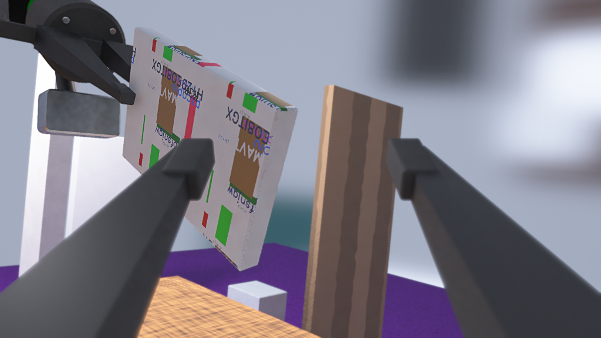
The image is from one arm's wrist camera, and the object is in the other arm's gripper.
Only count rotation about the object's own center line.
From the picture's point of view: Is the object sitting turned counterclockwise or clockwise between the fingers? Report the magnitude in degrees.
7 degrees counterclockwise
